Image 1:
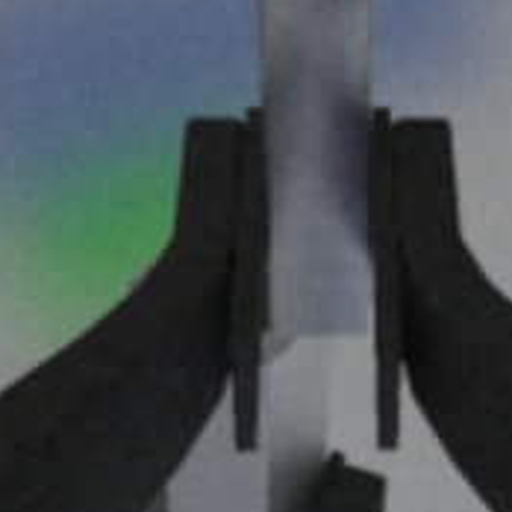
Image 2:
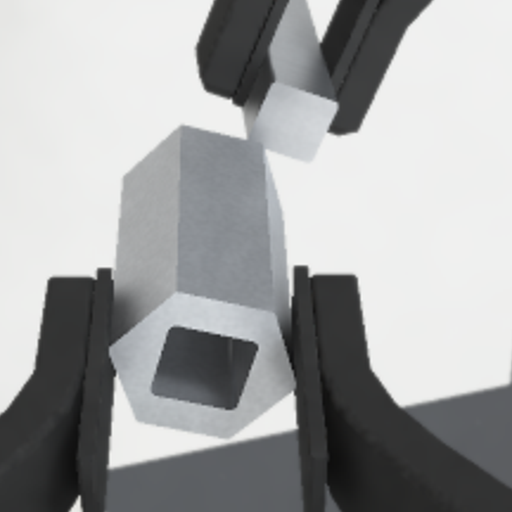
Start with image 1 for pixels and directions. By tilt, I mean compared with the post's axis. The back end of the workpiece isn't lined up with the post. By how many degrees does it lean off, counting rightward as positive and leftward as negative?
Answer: -2°
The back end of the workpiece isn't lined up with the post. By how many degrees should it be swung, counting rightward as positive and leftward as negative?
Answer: +2°
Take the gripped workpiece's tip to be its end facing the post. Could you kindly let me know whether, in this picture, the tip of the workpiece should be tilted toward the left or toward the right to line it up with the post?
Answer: The tip should be tilted toward the left.
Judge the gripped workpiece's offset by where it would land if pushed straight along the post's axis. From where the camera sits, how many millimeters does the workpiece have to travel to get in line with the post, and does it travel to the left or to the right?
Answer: 8.7 mm, to the right
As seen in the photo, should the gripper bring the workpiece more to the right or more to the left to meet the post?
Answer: It should bring it more to the right.
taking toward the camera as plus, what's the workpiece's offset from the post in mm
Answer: -10.2 mm
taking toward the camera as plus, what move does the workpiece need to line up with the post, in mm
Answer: +10.2 mm
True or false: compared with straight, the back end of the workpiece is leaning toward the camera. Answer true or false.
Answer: false
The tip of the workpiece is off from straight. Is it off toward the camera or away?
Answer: toward
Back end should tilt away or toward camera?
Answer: toward
